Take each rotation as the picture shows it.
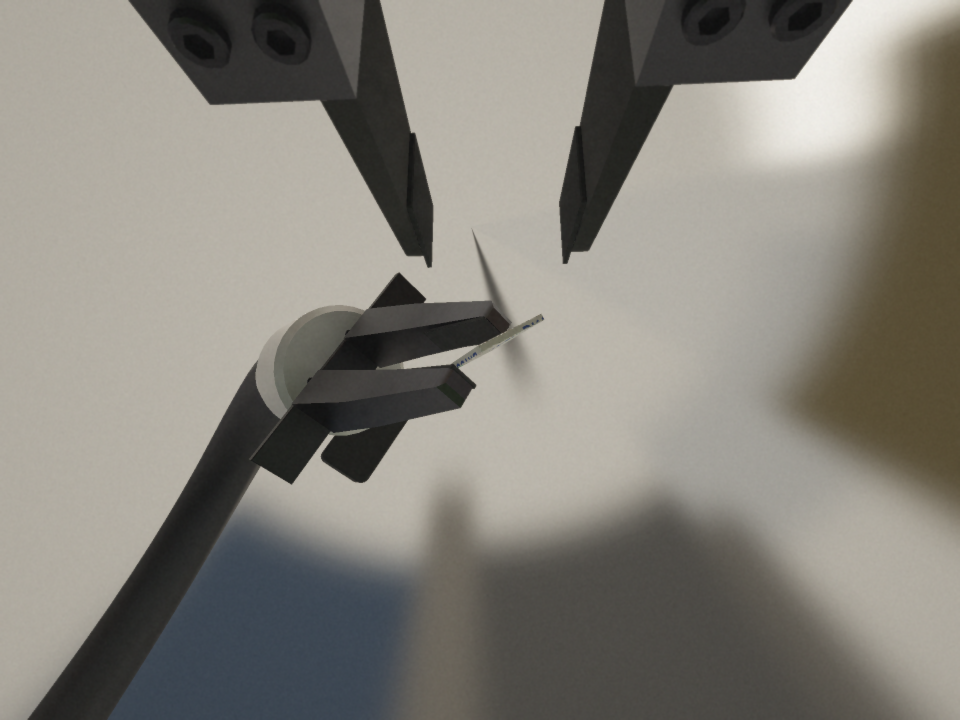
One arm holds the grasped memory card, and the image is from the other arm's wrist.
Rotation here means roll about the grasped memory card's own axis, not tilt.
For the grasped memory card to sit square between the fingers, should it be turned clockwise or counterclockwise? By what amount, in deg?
28 degrees counterclockwise
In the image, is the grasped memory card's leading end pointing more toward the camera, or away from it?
toward
